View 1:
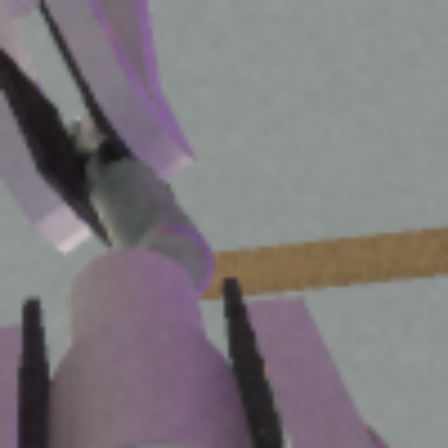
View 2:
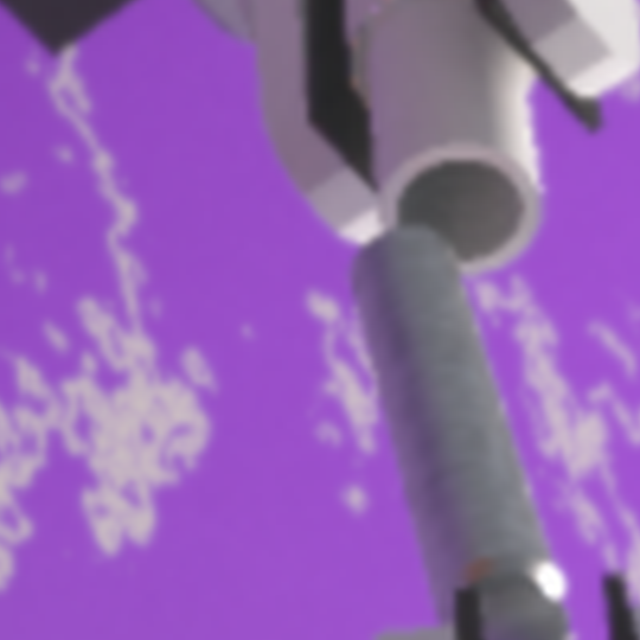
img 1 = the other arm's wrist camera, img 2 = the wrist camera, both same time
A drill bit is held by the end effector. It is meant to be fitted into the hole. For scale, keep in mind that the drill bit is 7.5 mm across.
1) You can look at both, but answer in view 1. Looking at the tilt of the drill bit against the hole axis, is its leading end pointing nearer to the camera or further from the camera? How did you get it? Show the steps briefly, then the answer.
Leading end at (173, 268)
50 mm back along its center line: (109, 164)
If it were straight, that would be at (145, 121)
The difference has a component of 36.0 px further from the camera
At about 8.32 px/mm, that's 36.0 / 8.32 = 4.3 mm
Its tail end leans asin(4.3 / 50) = 5° that way, so its leading end points nearer to the camera
=> Nearer
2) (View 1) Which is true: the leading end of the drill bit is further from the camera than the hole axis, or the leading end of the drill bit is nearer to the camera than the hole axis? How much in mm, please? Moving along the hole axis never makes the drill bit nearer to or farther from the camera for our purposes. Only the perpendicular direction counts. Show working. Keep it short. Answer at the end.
View 1: leading end at (173, 268), hole at (132, 311)
View 2: leading end at (400, 263), hole at (459, 211)
Let g be the gap along the axis, d the offset away from view 1's camera, and s the offset to the right in view 1
s ≈ 4.1 mm
In view 1 it looks 3.4 mm out along the axis: 0.36 g - 0.93 d + 0.03 s = 3.4
In view 2 it looks 3.1 mm out along the axis: 0.59 g + 0.7 d + 0.4 s = 3.1
Solving: g = 4.6 mm, d = -1.8 mm
=> Nearer, 1.8 mm
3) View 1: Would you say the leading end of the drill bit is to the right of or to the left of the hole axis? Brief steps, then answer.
Leading end at (173, 268), hole at (132, 311)
Gap along the axis ≈ 4.6 mm
Pushed straight in, it lands at (176, 286)
Its miss has a component of 47.6 px to the right
Scale that way ≈ 11.6 px/mm
Offset = 47.6 / 11.6 = 4.1 mm
=> Right
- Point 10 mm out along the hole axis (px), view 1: (127, 271)
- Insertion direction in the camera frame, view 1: [-0.07, 0.15, -0.99]
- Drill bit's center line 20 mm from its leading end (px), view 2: (456, 456)
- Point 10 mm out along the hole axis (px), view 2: (469, 298)
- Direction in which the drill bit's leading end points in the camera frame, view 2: [-0.12, -0.55, 0.83]
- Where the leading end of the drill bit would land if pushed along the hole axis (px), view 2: (397, 224)
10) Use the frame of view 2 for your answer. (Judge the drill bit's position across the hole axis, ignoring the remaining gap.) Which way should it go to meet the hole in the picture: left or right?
Right
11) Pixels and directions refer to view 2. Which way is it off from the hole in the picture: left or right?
Left
